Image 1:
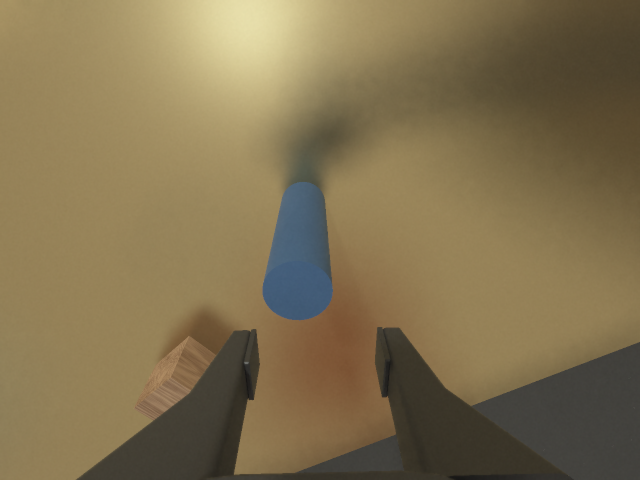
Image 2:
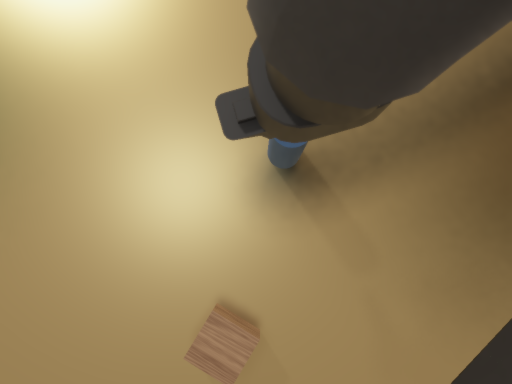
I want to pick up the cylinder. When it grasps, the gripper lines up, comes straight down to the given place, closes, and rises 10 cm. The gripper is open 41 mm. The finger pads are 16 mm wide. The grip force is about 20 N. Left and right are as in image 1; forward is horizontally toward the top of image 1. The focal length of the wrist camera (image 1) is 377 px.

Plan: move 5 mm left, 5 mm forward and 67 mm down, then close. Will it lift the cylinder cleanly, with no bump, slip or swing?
Yes
